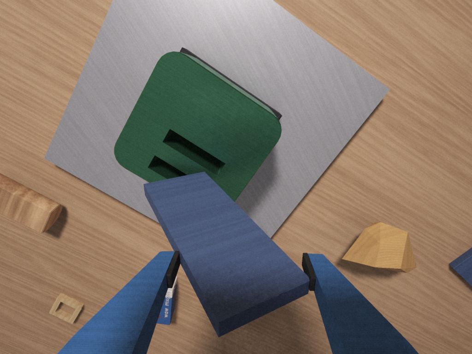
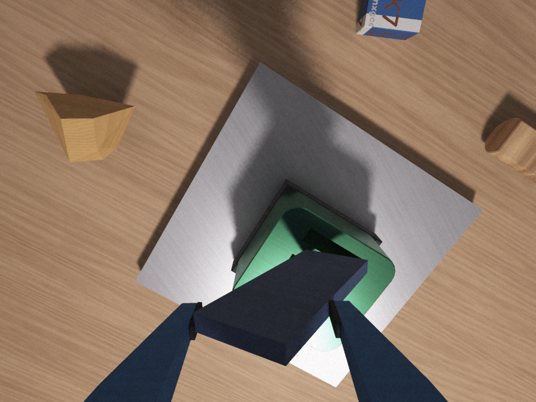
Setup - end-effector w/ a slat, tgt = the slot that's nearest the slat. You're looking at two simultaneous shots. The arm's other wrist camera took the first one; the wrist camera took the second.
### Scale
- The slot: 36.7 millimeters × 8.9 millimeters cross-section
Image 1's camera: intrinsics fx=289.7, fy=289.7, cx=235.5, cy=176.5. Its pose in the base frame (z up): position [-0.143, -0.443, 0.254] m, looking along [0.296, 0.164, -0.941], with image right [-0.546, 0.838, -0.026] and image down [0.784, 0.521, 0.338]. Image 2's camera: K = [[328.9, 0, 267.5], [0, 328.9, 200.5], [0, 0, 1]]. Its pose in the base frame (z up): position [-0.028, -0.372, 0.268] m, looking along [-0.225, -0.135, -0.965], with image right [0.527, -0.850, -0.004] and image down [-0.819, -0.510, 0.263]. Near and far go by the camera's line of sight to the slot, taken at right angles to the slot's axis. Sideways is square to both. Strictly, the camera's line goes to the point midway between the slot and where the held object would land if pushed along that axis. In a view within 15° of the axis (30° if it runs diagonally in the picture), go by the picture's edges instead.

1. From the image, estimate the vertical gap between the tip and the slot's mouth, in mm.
10.8 mm
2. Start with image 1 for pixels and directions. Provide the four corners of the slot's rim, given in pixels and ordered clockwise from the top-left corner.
(154, 155), (209, 188), (201, 199), (147, 167)
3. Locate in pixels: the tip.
(175, 182)
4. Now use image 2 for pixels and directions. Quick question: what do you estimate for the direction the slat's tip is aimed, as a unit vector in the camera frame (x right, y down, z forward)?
[0.51, -0.11, 0.85]
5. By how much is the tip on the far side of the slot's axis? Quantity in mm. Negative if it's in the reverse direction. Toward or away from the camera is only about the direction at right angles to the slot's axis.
0.7
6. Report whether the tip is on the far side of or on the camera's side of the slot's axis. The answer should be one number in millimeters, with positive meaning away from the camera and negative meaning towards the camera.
0.7
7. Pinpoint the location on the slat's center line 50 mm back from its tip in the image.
(294, 292)
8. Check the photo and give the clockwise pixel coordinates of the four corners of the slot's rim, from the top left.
(310, 227), (363, 259), (354, 271), (301, 240)
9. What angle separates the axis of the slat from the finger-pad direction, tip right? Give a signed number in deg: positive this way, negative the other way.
30
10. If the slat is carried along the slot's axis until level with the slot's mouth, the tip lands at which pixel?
(331, 252)
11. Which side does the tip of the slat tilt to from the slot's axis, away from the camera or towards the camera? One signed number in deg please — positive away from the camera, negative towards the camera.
21
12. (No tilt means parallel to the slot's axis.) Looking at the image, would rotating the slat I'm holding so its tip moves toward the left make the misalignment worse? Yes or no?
No
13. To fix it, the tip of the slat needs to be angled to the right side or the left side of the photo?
It needs to be angled to the left side.
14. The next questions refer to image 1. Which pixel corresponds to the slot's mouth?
(178, 177)
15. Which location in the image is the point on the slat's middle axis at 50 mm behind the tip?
(214, 234)
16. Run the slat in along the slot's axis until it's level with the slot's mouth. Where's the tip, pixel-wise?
(179, 176)
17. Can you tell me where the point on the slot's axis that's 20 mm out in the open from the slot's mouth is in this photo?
(170, 190)
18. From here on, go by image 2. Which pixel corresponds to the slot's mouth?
(332, 250)
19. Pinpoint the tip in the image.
(335, 260)
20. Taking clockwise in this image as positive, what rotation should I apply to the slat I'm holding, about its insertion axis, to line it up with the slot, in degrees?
+33°
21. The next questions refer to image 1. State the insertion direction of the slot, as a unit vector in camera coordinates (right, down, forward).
[0.03, -0.34, 0.94]
